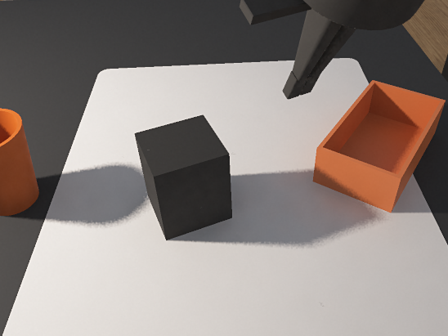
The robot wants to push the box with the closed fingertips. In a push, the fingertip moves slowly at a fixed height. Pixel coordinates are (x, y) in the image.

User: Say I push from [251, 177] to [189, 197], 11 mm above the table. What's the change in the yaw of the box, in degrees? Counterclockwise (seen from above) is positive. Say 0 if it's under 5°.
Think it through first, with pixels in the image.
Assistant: In the image, it goes mostly left.
The center of mass is at [184, 176]. Projected to the push's height, it's at [187, 198].
The push's line passes through the center of mass.
Pushing left, through the center of mass, slides it with almost no turn.
Answer: 0
